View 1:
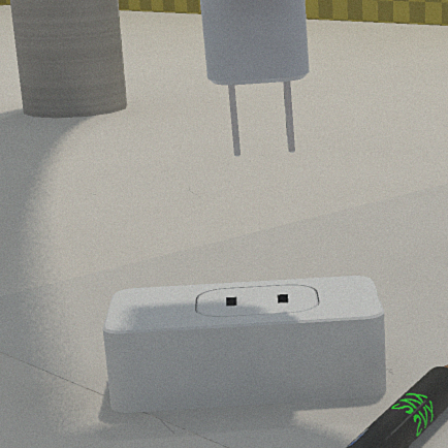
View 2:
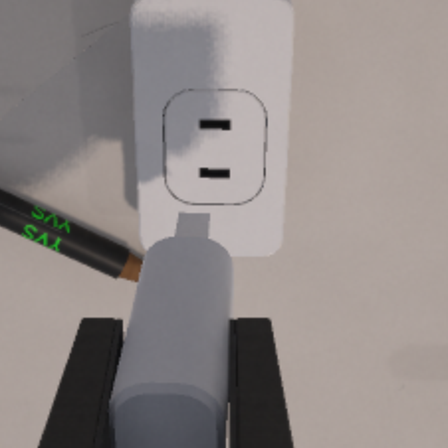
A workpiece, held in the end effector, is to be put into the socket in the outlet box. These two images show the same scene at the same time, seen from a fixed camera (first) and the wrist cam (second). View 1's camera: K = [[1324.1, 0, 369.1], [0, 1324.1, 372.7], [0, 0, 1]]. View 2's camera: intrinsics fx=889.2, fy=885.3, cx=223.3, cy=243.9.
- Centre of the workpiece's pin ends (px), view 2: (195, 242)
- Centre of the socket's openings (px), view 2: (214, 149)
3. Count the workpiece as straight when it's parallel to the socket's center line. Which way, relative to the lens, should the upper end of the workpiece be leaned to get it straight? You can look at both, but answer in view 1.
Away from the lens
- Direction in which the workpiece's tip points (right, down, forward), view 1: [0.05, 0.92, 0.38]
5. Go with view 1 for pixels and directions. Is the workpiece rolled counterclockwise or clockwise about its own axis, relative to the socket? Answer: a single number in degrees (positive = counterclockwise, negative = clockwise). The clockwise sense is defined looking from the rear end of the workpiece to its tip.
+1
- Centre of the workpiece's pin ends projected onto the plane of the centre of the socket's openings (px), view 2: (199, 164)
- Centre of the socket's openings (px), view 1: (257, 300)
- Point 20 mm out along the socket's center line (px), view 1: (252, 220)
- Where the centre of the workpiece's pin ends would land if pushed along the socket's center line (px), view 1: (273, 303)
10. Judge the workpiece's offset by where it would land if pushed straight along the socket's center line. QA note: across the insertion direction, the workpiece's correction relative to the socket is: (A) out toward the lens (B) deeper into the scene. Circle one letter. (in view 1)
B
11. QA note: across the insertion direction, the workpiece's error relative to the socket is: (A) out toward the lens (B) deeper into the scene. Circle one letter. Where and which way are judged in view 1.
A
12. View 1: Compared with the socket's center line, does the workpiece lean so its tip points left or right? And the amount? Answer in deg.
Right, 1°
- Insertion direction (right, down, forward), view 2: [0.00, -0.51, 0.86]
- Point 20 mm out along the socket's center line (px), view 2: (213, 187)
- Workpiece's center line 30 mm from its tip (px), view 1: (254, 21)
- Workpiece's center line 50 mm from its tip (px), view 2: (173, 401)
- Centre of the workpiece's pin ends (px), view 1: (264, 151)
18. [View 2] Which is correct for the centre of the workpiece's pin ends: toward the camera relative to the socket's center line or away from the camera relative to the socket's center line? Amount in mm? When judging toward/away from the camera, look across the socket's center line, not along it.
Away, 4.0 mm
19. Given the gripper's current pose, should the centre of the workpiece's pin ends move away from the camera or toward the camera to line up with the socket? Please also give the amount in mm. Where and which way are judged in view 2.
Toward, 4.0 mm
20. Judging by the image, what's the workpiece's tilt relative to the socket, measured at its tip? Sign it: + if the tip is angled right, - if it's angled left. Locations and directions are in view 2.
2°
